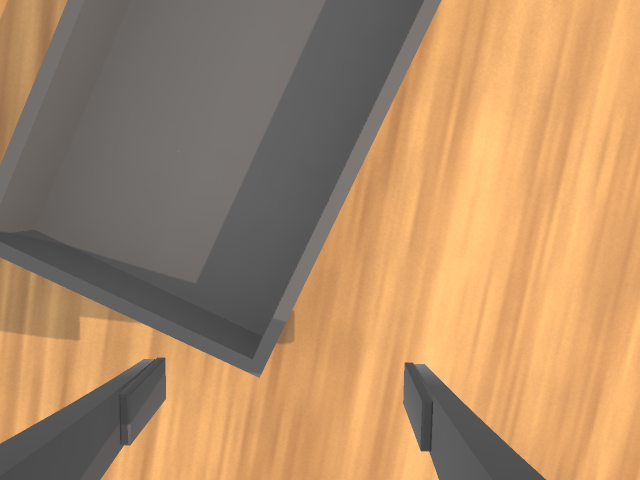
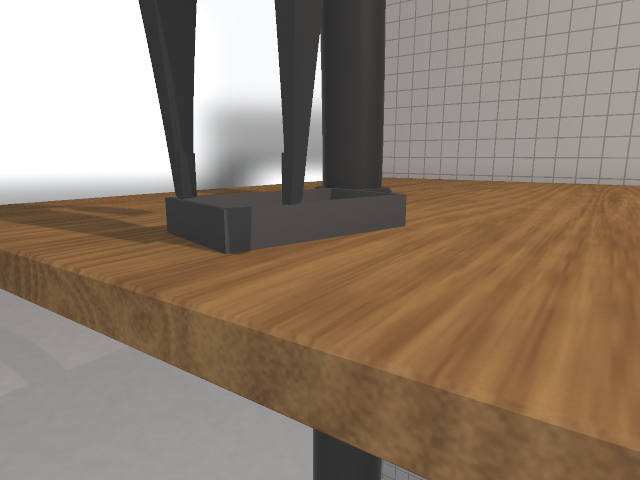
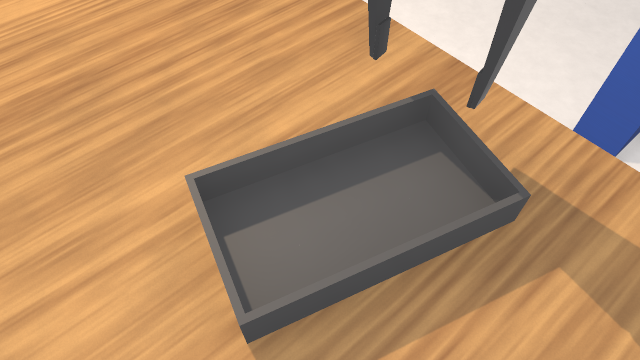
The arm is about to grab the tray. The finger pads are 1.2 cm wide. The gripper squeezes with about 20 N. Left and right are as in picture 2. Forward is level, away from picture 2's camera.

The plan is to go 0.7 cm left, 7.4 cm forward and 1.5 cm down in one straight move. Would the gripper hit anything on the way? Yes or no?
Yes
